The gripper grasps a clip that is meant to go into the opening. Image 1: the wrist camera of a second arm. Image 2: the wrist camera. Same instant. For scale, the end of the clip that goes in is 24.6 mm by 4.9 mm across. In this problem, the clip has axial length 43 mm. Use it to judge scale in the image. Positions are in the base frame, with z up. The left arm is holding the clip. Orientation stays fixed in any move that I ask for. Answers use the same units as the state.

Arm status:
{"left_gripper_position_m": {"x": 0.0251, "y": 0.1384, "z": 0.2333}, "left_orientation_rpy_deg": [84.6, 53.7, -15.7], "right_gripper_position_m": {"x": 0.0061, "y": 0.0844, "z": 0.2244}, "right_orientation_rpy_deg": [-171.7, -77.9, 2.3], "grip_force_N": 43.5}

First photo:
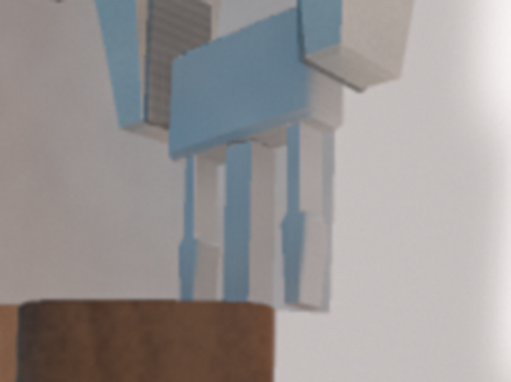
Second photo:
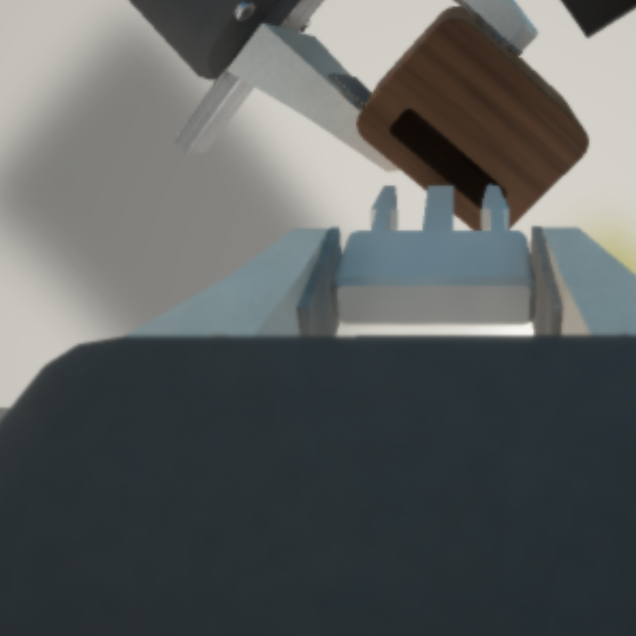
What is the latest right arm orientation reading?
[-171.7, -77.9, 2.3]
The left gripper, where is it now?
{"x": 0.0251, "y": 0.1384, "z": 0.2333}
